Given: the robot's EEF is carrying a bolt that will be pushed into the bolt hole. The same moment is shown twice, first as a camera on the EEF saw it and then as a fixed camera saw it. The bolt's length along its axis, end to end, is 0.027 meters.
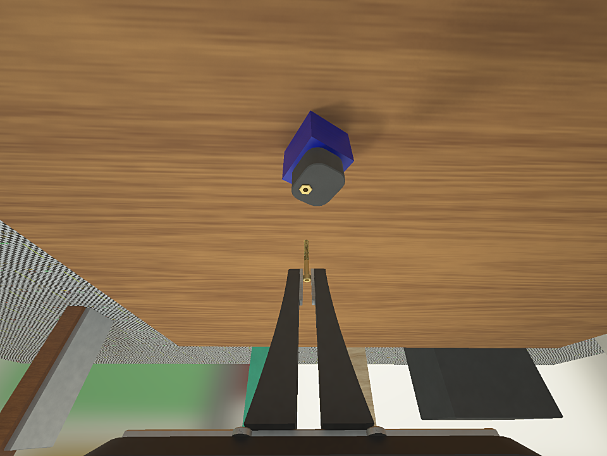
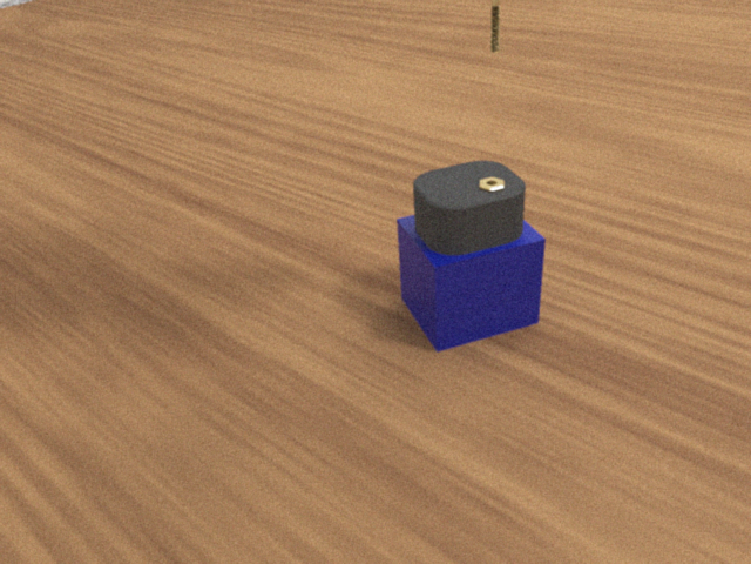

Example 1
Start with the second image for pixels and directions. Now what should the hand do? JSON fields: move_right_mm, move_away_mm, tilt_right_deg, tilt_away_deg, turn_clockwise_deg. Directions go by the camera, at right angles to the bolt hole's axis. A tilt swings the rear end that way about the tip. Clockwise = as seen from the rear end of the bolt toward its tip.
{"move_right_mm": 0.2, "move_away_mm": 0.4, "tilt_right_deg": 0, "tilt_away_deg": 0, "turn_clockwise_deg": 0}

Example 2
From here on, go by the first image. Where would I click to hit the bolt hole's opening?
[305, 189]

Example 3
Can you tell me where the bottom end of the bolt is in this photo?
[306, 240]

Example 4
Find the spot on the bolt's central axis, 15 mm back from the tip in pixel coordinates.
[306, 261]

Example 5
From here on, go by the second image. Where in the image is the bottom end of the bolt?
[494, 51]

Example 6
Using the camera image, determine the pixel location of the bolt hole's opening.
[491, 182]

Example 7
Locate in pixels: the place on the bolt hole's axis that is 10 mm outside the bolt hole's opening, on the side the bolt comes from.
[492, 157]

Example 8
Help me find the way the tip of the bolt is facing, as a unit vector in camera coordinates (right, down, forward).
[0.08, 0.82, 0.57]

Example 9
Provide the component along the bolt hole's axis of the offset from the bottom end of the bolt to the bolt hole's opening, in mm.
48.0

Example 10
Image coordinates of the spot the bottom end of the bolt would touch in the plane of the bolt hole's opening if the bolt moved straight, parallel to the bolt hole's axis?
[491, 183]

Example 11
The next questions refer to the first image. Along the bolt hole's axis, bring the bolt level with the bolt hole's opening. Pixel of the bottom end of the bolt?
[305, 189]
